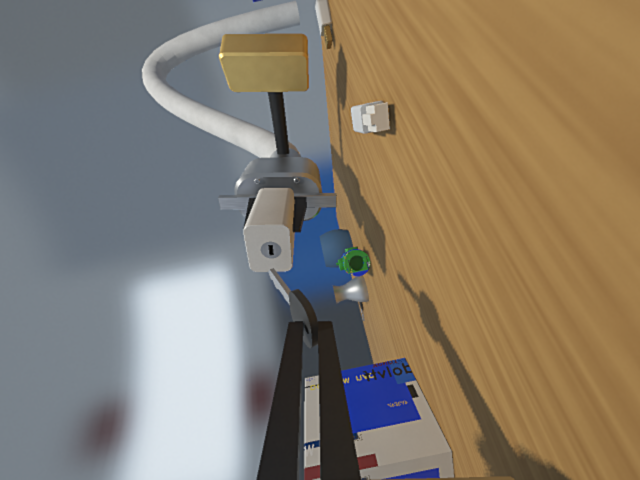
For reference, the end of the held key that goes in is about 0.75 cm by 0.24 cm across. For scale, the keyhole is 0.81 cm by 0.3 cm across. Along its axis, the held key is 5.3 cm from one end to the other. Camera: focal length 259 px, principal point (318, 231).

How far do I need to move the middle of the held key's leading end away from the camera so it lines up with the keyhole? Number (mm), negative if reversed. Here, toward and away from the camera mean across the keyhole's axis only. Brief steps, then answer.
Leading end at (270, 272), keyhole at (271, 250)
Gap along the axis ≈ 26.6 mm
Pushed straight in, it lands at (275, 245)
Its miss has a component of 5.6 px towards the camera
Scale that way ≈ 1.25 px/mm
Offset = 5.6 / 1.25 = 4.5 mm
So: +4.5
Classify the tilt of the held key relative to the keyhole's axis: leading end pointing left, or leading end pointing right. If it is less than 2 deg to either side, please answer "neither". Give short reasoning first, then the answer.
Leading end at (270, 272)
50 mm back along its center line: (311, 329)
If it were straight, that would be at (256, 354)
The difference has a component of 49.8 px right
At about 2.49 px/mm, that's 49.8 / 2.49 = 20.0 mm
Its back end leans asin(20.0 / 50) = 24° that way, so its leading end points left
So: left
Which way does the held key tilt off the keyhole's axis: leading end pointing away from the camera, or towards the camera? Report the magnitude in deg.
15 deg away
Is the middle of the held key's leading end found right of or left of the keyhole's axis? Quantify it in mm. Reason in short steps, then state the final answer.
Leading end at (270, 272), keyhole at (271, 250)
Gap along the axis ≈ 26.6 mm
Pushed straight in, it lands at (275, 245)
Its miss has a component of 3.4 px right
Scale that way ≈ 1.55 px/mm
Offset = 3.4 / 1.55 = 2.2 mm
So: 2.2 mm right
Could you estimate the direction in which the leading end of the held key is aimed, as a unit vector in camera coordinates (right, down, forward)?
[-0.48, -0.34, 0.81]
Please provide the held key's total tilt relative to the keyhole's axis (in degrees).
28
